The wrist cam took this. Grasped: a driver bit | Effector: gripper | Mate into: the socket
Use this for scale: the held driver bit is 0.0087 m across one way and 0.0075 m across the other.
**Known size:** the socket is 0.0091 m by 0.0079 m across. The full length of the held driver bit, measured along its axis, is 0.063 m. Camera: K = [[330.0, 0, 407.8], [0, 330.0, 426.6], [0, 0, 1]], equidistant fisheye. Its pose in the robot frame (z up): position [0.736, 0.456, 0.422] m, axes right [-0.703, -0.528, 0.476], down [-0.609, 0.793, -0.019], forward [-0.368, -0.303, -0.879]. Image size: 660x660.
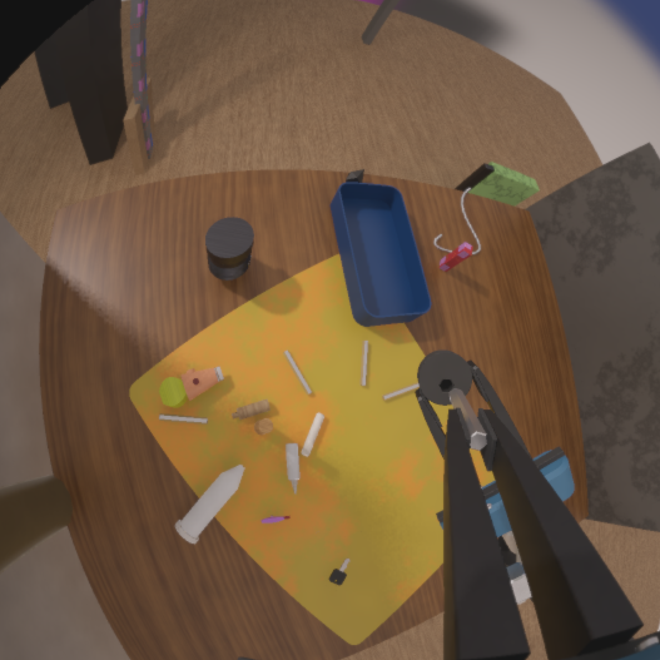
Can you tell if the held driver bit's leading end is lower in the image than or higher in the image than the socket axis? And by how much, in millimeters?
Lower, 0.7 mm
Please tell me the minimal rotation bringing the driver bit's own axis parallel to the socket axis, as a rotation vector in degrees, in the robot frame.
[4, 2, -2]
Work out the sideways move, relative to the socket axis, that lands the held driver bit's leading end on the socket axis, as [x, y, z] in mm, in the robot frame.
[2.1, 0.7, -0.8]
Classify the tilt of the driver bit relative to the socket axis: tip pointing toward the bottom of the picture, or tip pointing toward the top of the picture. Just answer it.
Up
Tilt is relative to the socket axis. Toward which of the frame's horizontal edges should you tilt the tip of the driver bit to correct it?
Toward the bottom edge
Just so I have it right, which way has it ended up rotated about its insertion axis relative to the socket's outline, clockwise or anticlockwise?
Clockwise
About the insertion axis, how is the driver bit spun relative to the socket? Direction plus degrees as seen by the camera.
CW 16°
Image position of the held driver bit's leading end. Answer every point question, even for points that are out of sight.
(455, 394)
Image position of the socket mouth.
(446, 385)
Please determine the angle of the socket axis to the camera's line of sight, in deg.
13°
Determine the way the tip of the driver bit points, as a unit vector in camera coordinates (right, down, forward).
[-0.01, -0.38, 0.92]
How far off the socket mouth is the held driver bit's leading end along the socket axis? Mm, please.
Hard to tell from nearly end-on: probably 17 to 39 mm. A look from the side would help.
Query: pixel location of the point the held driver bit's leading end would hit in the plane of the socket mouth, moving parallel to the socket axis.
(449, 387)
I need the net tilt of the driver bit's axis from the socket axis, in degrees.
5°
